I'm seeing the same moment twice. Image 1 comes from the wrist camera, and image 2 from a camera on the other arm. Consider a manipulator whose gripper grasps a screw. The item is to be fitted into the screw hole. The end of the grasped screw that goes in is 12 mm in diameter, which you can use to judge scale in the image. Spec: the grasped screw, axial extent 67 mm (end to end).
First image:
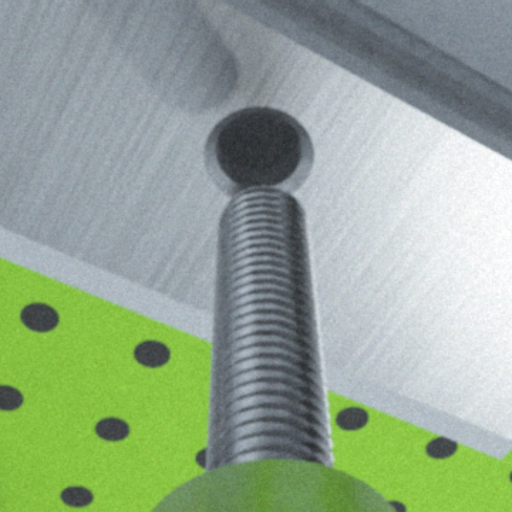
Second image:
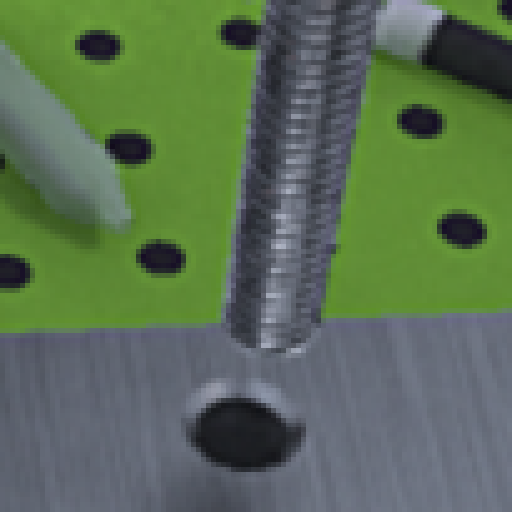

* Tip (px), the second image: [269, 325]
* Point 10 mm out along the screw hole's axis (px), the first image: [261, 194]
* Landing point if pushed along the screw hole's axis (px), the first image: [260, 156]
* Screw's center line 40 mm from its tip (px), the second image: [316, 40]
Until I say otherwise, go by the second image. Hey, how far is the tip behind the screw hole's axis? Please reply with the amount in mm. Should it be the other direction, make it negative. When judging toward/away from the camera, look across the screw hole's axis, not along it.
0.1
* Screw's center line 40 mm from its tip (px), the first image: [269, 428]
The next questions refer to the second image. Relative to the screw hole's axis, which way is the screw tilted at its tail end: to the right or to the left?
Left
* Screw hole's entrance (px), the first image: [259, 157]
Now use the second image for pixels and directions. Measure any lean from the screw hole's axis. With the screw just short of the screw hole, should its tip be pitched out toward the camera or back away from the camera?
Back away from the camera
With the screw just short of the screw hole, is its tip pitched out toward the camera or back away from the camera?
Out toward the camera
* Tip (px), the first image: [264, 225]
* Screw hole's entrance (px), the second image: [243, 424]
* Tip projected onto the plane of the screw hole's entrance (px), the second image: [243, 423]
